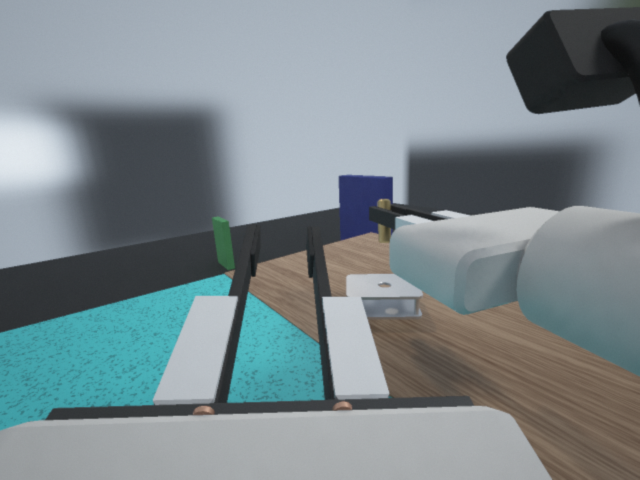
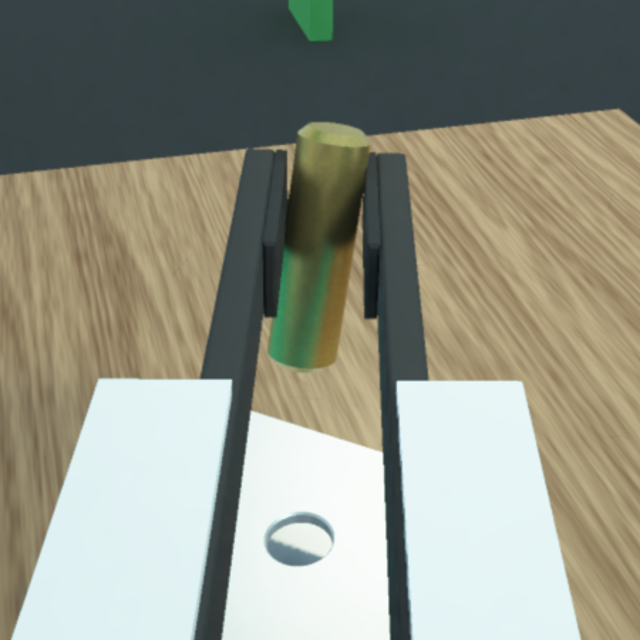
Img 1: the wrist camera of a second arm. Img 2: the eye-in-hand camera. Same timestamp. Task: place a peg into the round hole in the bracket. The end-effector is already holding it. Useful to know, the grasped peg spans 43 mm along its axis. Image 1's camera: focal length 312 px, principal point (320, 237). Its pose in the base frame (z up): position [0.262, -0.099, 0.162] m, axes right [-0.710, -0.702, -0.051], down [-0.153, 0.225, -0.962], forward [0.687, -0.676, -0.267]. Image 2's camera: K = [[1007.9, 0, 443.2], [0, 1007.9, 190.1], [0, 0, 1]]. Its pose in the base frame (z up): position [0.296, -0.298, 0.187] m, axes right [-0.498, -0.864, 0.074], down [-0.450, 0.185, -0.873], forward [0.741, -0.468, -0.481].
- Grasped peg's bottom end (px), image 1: (384, 243)
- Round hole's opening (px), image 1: (384, 284)
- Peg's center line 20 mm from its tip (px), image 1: (384, 223)
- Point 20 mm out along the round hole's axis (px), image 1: (384, 266)
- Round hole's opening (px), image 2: (299, 538)
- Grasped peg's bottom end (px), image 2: (300, 361)
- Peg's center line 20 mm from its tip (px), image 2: (316, 257)
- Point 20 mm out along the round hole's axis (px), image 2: (300, 465)
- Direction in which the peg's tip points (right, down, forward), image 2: [-0.17, 0.96, 0.23]
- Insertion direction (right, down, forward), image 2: [-0.07, 0.87, 0.48]
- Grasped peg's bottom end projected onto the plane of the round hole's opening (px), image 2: (299, 538)
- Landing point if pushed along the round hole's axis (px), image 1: (384, 284)
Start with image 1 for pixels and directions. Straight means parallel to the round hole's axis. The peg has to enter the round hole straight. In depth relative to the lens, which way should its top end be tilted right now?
Toward the lens
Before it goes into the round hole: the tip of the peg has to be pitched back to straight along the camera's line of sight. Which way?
Away from the lens
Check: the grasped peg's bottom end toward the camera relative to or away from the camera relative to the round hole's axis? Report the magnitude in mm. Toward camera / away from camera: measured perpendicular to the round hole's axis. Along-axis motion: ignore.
0.0 mm
